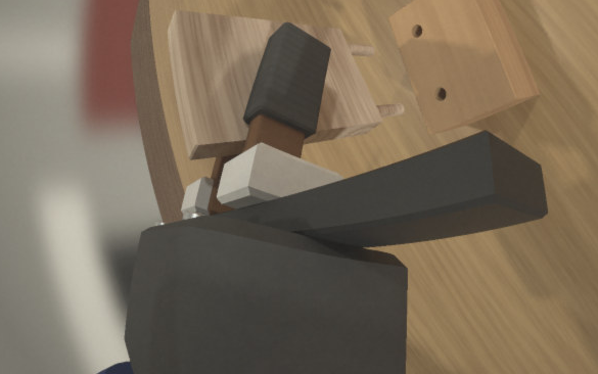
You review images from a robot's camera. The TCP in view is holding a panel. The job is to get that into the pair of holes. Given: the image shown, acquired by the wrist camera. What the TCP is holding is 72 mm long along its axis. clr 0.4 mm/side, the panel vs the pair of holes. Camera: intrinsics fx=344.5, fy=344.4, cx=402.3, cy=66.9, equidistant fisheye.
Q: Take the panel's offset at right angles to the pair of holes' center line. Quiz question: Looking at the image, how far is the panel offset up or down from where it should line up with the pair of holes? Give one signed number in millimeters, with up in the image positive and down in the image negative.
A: -6.5 mm

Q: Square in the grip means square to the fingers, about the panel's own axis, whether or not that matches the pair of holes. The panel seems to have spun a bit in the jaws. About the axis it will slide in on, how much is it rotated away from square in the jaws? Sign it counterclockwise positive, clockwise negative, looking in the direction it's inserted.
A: 10°

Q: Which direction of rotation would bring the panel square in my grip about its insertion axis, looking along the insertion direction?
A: Clockwise

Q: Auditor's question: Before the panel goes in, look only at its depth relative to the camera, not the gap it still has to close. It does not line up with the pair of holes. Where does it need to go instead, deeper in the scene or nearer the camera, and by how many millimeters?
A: Nearer the camera, 12.5 mm

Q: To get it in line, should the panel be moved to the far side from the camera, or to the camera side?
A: To the camera side, 12.5 mm.

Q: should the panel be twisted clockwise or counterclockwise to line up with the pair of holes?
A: clockwise

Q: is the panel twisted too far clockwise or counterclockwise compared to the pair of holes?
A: counterclockwise
